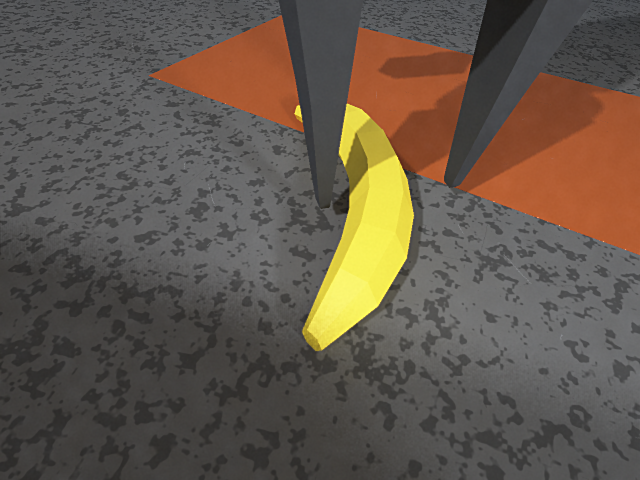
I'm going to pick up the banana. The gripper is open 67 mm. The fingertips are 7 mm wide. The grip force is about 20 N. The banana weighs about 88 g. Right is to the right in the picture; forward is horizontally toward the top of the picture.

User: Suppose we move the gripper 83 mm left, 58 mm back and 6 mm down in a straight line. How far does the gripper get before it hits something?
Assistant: About 25 mm
